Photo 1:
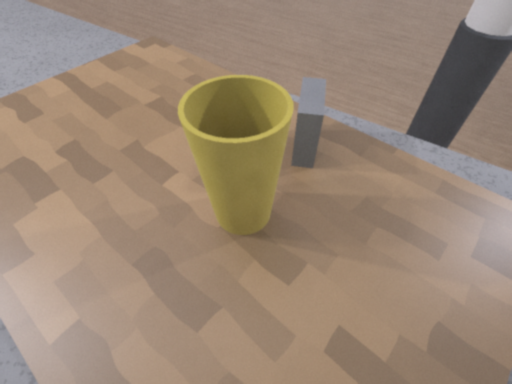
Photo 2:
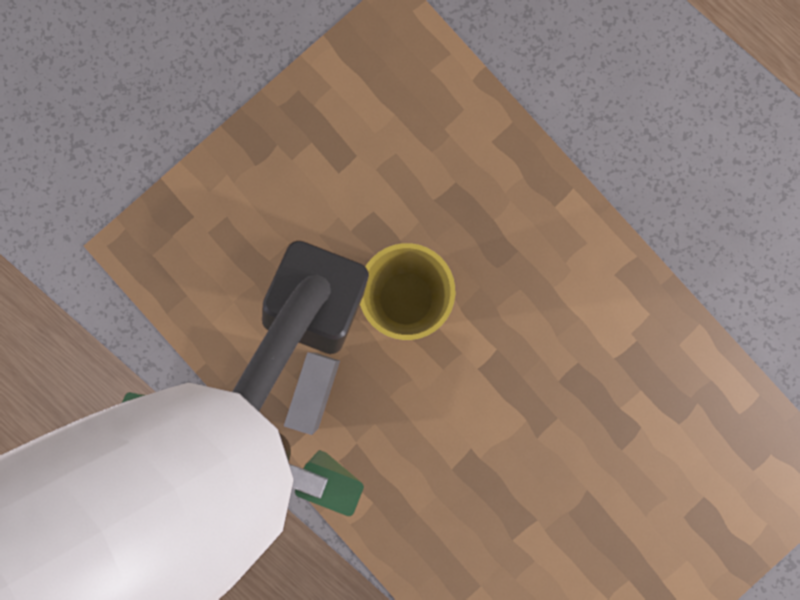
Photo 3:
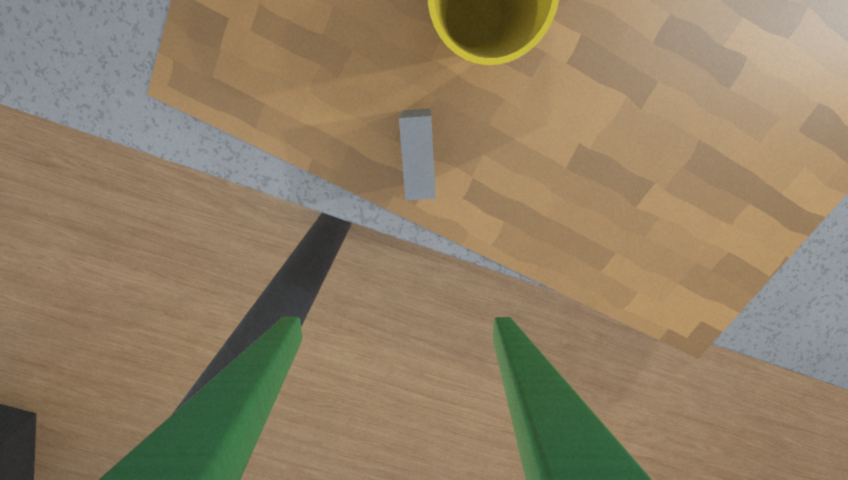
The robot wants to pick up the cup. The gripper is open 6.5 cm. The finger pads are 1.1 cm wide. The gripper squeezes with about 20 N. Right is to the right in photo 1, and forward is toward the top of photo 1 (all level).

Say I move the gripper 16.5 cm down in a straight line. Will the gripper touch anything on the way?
No.
